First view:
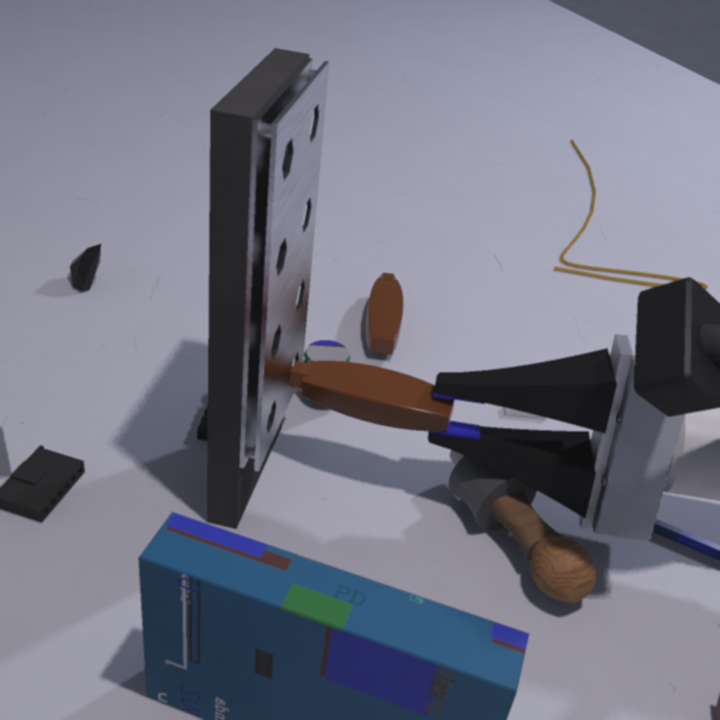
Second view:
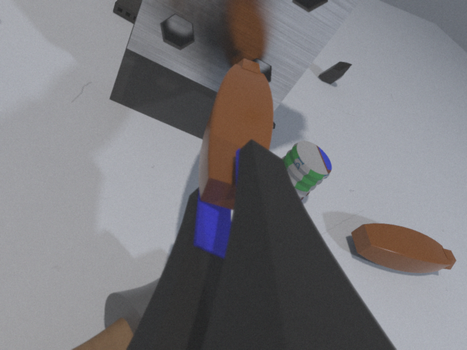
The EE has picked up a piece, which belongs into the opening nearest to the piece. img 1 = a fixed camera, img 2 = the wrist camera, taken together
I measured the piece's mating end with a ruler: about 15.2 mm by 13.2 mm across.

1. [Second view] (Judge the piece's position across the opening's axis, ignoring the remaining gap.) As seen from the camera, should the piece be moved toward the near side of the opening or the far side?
far

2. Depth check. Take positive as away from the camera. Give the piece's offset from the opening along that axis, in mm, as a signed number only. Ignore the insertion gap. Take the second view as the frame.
-1.1

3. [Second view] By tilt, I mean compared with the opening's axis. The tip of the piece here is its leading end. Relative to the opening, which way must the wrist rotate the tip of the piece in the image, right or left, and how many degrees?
Left, 3 degrees

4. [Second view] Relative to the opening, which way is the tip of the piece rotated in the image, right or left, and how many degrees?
Right, 3 degrees

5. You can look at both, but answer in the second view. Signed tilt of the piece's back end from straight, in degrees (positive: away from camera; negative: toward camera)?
-3°

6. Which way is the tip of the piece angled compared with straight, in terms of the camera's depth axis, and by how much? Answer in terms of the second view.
Away from the camera, 3°

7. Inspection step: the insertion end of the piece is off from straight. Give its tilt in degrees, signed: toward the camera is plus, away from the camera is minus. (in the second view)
-3°

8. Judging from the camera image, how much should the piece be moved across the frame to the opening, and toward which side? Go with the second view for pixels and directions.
4.5 mm toward the right

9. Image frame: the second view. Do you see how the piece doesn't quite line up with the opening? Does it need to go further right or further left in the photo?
It needs to go further right.

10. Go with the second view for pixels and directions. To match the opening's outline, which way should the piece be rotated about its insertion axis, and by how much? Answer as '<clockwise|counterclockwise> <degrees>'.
clockwise 11

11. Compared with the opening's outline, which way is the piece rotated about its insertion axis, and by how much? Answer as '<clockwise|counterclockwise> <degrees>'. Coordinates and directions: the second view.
counterclockwise 11
